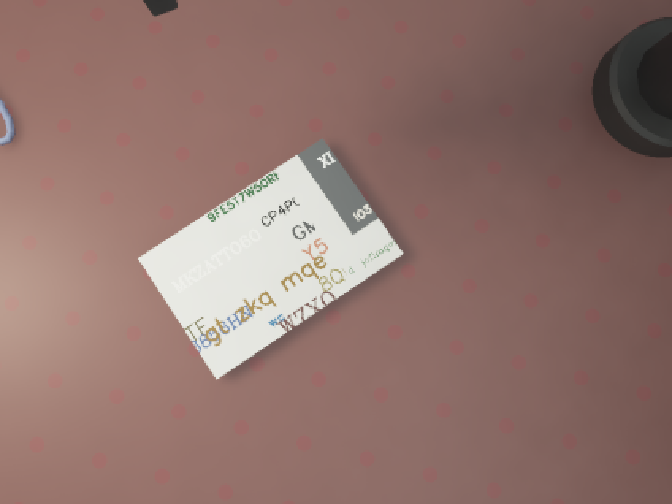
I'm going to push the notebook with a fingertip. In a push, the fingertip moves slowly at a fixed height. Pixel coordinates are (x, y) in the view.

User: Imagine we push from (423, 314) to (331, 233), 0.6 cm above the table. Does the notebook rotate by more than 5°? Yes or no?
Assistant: Yes
